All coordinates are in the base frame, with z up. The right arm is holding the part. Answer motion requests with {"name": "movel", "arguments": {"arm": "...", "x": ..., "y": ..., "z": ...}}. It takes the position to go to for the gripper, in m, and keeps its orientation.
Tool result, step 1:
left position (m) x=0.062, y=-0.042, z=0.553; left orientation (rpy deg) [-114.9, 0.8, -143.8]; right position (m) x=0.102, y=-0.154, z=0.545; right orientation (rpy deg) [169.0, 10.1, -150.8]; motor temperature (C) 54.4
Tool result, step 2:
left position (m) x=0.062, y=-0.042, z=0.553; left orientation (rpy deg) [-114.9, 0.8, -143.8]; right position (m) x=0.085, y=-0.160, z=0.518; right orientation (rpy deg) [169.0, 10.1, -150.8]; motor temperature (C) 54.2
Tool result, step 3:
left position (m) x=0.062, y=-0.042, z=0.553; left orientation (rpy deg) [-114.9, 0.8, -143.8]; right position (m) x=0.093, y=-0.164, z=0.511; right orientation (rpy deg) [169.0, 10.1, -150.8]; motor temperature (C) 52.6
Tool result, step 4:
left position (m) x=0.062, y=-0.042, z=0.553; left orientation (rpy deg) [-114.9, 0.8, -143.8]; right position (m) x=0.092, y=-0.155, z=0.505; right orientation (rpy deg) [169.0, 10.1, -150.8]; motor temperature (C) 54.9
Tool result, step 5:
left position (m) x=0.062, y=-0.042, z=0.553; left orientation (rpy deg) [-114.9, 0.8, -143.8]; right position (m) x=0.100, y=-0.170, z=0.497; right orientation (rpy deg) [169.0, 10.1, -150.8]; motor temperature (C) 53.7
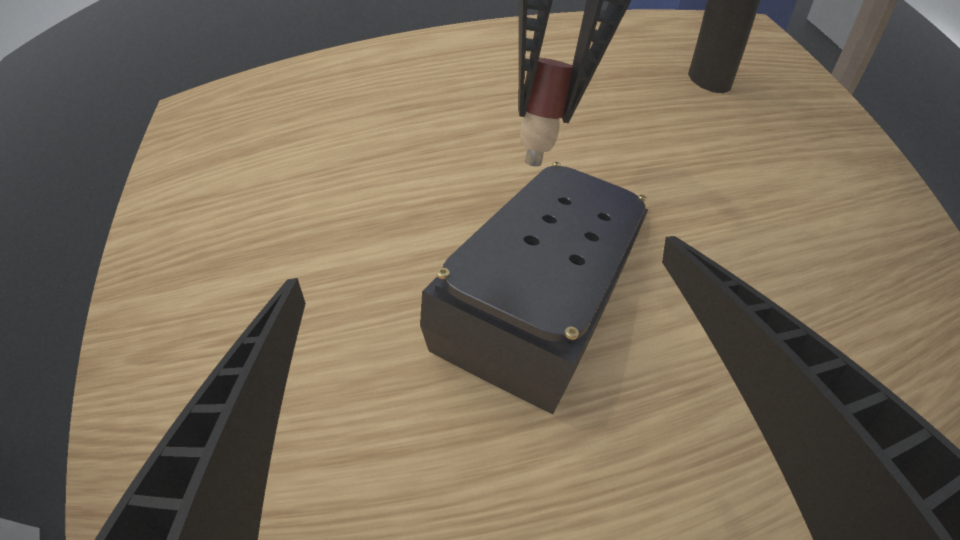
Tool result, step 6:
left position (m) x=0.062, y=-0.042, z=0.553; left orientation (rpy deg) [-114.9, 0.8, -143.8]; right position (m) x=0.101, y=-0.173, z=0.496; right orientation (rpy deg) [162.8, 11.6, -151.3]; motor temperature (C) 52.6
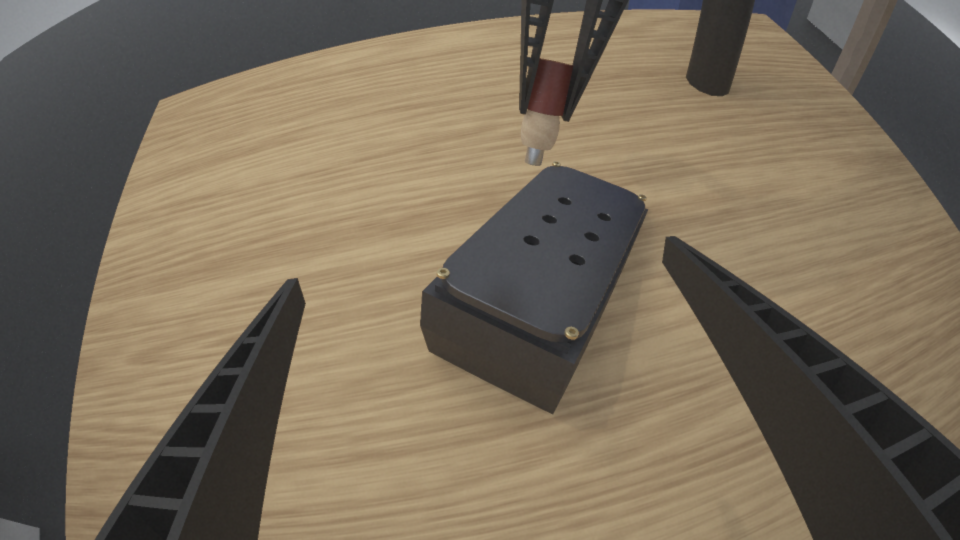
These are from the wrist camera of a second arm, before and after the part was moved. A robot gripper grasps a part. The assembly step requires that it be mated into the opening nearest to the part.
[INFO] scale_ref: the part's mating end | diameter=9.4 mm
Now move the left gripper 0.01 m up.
{"name": "movel", "arguments": {"arm": "left", "x": 0.062, "y": -0.042, "z": 0.563}}
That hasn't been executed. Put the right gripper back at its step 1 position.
{"name": "movel", "arguments": {"arm": "right", "x": 0.102, "y": -0.154, "z": 0.545}}
